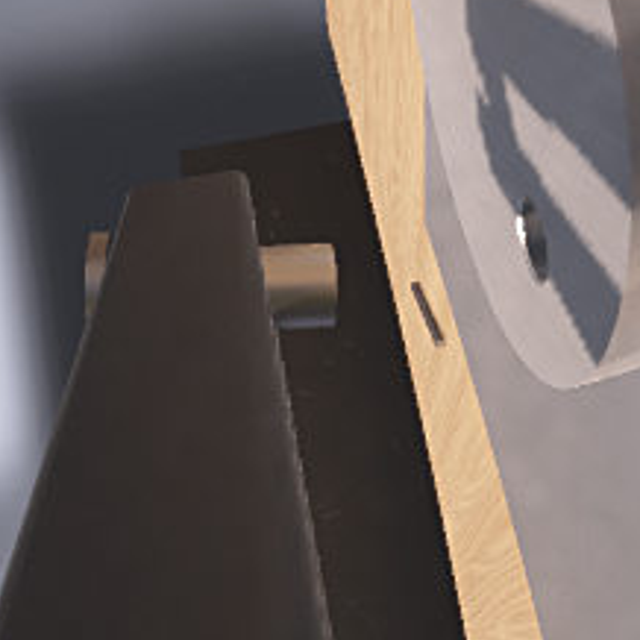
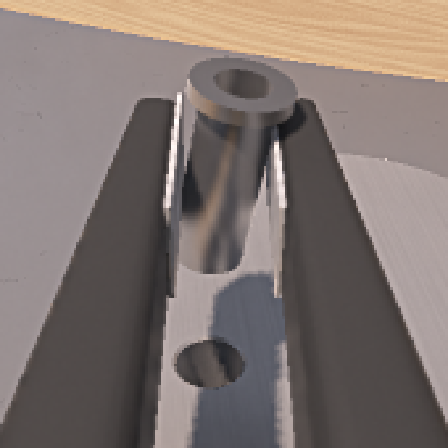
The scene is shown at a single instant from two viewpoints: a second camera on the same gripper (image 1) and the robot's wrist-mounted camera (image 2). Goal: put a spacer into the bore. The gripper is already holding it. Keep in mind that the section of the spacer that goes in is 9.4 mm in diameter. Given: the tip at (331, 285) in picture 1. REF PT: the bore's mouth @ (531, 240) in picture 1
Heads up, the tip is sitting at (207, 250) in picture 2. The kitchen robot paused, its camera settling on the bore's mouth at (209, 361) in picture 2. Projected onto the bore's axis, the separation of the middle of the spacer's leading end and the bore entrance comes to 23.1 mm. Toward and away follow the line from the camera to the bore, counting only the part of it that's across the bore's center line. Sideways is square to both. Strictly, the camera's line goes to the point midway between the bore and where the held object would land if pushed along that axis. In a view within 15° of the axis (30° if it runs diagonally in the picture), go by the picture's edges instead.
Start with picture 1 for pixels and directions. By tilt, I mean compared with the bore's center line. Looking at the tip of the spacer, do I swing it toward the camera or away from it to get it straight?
Toward
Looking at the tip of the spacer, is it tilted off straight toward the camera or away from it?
Away
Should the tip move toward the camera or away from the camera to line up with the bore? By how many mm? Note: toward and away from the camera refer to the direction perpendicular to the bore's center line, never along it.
toward, 0.1 mm
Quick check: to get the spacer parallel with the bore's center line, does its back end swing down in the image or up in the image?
down
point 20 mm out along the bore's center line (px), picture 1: (358, 279)
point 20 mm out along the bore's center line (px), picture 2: (208, 267)
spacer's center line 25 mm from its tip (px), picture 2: (241, 90)
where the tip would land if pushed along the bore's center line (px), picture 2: (208, 361)
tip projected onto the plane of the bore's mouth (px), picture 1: (531, 240)
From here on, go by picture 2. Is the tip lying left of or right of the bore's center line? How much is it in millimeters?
left, 0.1 mm
